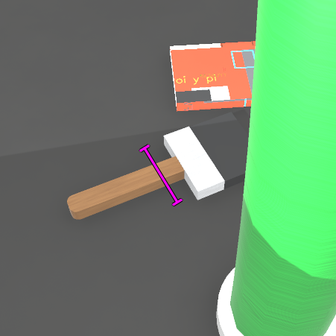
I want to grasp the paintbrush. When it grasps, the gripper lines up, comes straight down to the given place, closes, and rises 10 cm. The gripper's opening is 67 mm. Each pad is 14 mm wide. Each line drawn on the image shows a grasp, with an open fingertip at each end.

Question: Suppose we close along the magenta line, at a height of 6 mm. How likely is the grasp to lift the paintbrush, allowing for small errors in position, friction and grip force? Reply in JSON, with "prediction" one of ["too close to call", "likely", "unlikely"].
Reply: {"prediction": "likely"}
